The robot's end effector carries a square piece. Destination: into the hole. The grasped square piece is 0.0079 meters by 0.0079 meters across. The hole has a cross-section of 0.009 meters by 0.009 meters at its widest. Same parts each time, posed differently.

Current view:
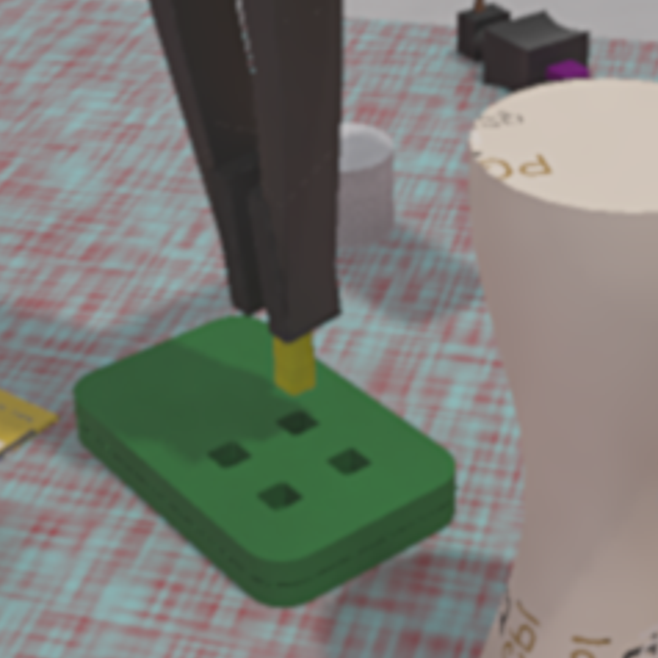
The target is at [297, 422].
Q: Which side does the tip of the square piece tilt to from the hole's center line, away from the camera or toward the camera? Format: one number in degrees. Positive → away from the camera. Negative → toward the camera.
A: 0
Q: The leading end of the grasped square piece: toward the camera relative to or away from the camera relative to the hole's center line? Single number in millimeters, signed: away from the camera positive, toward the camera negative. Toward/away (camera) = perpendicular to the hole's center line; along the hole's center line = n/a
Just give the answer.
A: 0.0
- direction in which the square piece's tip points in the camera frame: [0.03, 0.88, 0.46]
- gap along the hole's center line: 11.8 mm

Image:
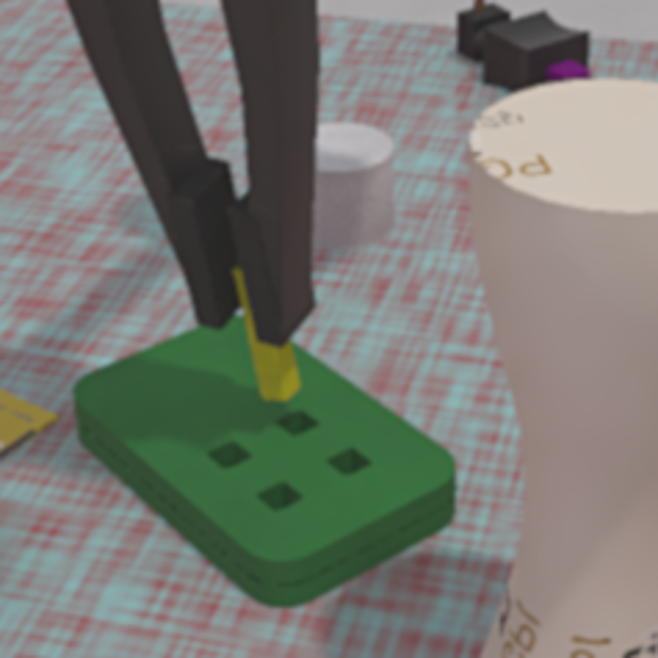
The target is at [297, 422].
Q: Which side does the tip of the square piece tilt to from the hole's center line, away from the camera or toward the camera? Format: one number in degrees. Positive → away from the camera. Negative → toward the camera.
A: -7
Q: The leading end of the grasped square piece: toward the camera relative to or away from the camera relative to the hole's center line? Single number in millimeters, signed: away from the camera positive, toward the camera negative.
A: 1.2
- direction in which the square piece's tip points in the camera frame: [0.18, 0.92, 0.36]
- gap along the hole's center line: 8.7 mm

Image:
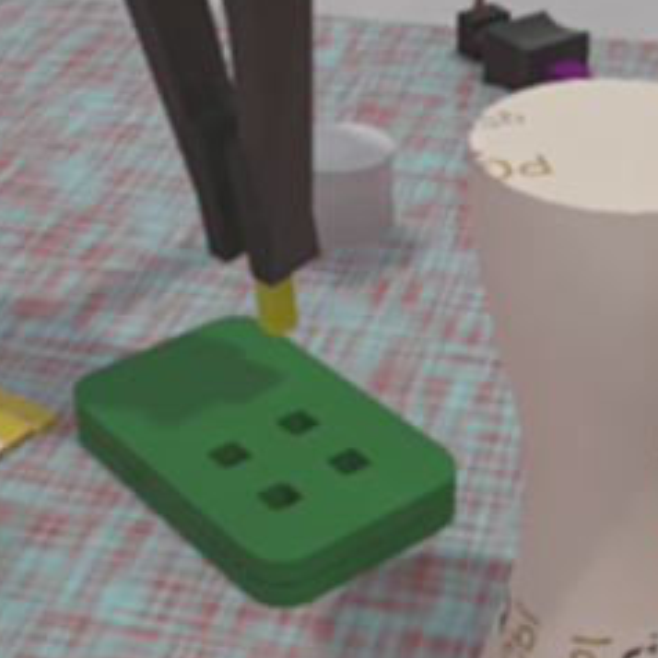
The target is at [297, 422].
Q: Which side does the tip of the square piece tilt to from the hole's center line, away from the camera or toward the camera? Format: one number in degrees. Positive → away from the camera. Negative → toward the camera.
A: 3
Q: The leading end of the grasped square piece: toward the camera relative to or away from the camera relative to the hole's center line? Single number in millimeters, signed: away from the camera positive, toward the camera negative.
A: 15.6
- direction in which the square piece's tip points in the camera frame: [0.08, 0.86, 0.51]
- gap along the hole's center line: 20.0 mm

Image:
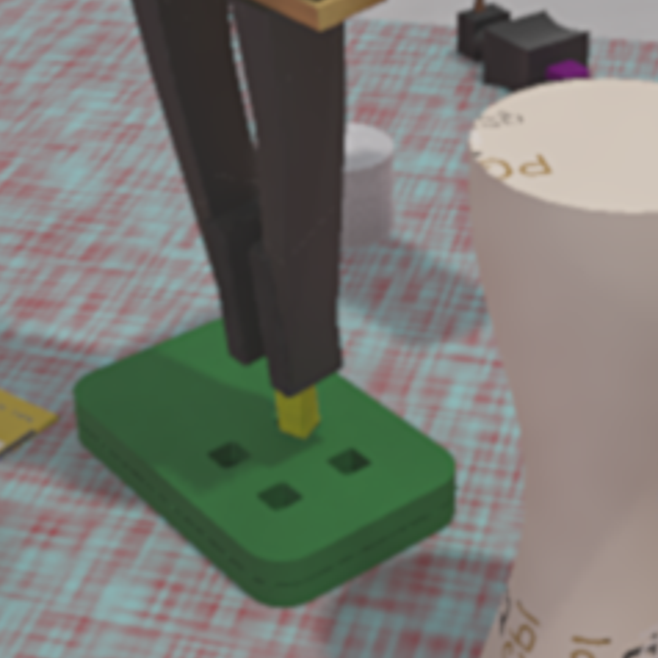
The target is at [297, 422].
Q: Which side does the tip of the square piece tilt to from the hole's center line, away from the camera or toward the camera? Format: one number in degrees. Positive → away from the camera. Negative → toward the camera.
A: 8
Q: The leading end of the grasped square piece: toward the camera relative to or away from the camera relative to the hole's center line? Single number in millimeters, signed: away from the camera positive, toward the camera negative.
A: -4.5
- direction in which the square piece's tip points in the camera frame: [0.09, 0.81, 0.58]
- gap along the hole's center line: 2.4 mm

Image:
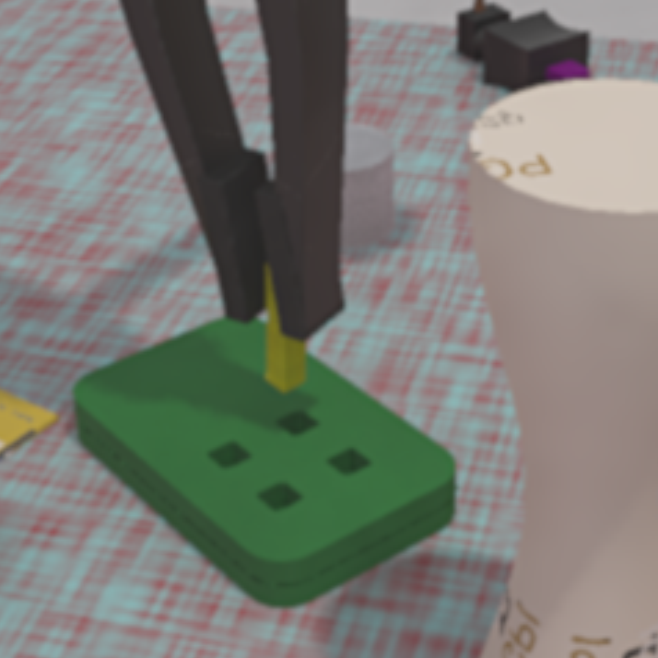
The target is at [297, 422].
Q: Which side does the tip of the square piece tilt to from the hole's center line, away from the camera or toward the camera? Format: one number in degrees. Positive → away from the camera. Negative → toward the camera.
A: 5
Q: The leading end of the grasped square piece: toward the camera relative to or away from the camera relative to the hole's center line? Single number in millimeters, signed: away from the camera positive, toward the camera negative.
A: 7.3
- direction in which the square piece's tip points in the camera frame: [-0.02, 0.84, 0.54]
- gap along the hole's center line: 8.4 mm

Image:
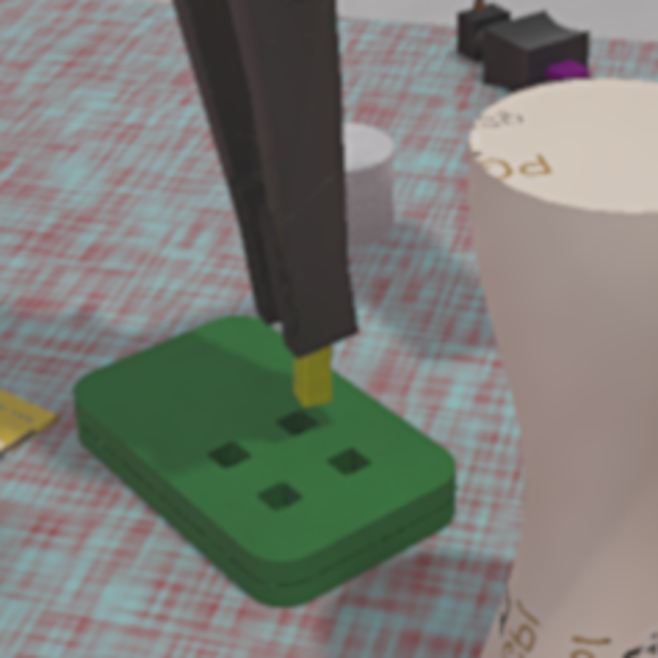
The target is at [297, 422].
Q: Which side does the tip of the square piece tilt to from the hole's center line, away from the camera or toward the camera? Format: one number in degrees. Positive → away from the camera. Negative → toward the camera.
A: 1
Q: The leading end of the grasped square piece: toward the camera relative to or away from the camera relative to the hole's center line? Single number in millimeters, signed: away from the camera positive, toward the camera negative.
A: 0.3
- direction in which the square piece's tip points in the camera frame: [-0.01, 0.88, 0.48]
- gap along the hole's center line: 7.7 mm

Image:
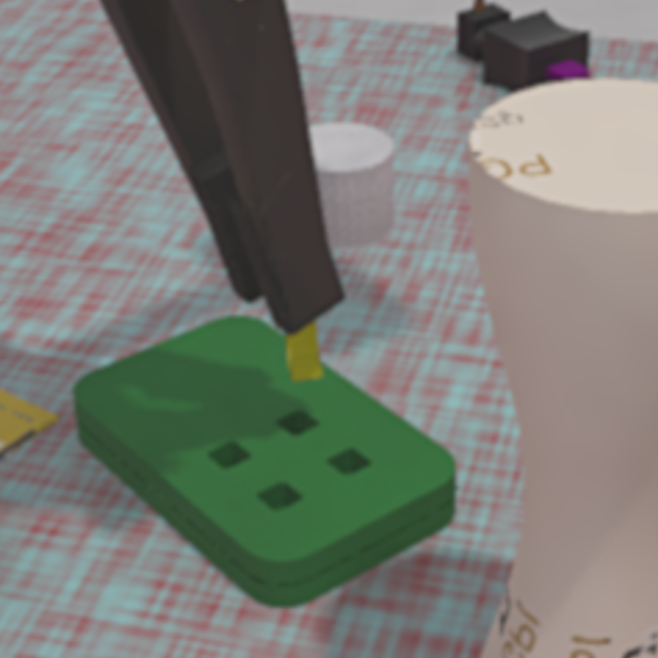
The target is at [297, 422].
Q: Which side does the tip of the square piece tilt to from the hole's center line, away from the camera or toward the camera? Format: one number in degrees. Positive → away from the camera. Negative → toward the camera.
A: -1
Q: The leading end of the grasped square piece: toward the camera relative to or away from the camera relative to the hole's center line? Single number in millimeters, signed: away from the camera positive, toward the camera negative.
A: 0.7
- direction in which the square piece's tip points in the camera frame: [0.09, 0.89, 0.45]
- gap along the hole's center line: 15.2 mm

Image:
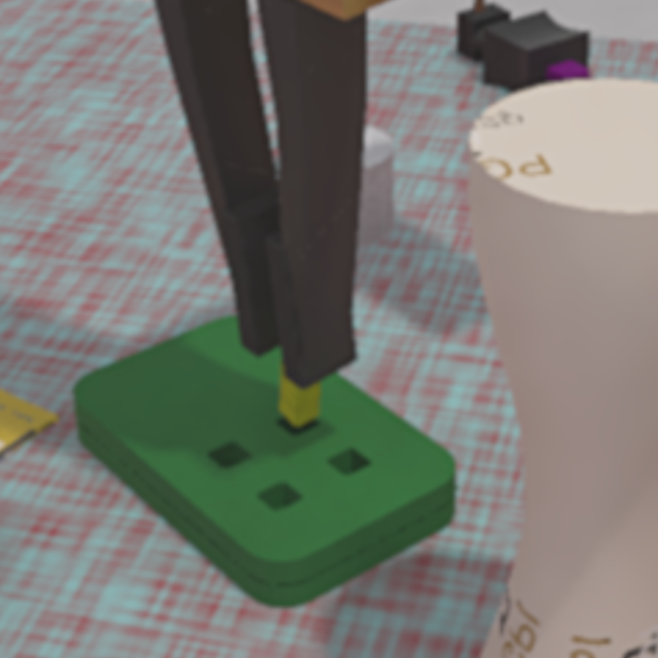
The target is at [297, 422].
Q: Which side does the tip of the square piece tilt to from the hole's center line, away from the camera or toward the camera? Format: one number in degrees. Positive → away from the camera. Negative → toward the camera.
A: 11
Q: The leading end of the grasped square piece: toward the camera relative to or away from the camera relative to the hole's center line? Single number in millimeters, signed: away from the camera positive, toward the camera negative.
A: 1.6
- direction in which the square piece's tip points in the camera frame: [-0.04, 0.78, 0.62]
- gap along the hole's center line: 2.0 mm
